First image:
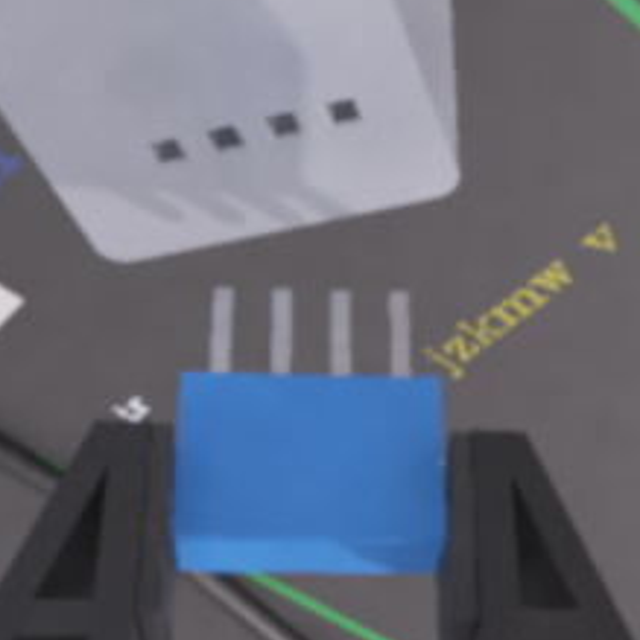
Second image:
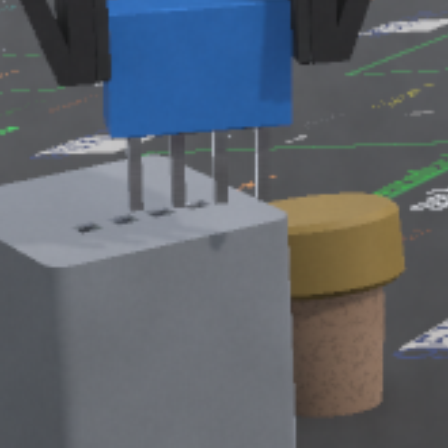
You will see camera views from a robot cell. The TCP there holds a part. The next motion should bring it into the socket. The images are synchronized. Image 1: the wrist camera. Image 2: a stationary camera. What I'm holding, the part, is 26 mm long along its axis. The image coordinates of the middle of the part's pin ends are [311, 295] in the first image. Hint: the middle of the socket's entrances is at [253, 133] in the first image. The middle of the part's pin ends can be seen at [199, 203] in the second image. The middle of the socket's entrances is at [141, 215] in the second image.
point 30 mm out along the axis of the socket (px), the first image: [238, 436]
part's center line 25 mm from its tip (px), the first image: [309, 551]
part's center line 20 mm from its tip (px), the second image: [195, 44]
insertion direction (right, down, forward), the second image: [0.07, 0.95, 0.29]
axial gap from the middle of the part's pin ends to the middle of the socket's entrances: 5 mm
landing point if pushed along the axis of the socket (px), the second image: [201, 246]
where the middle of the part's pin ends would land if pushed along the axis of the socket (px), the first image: [312, 247]

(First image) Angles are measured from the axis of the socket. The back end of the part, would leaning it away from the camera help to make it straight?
No

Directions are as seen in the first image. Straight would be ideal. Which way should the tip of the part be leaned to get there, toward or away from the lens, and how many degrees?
Away from the lens, 4°

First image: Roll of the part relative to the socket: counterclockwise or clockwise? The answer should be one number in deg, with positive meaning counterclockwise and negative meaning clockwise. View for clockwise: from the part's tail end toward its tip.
-20

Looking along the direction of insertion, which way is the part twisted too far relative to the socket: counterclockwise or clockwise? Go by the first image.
clockwise

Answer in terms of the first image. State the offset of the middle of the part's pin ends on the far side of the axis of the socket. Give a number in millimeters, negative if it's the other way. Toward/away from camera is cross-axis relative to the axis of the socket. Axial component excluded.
14

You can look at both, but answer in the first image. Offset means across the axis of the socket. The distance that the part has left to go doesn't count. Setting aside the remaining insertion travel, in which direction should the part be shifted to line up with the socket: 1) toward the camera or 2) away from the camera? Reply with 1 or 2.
1

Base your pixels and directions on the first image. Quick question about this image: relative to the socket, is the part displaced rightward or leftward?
It's displaced rightward.

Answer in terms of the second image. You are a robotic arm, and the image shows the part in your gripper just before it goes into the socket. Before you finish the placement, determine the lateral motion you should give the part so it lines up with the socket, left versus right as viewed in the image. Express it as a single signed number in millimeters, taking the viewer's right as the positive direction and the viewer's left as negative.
-7 mm

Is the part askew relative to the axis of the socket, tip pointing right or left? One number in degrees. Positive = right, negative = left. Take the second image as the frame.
-1
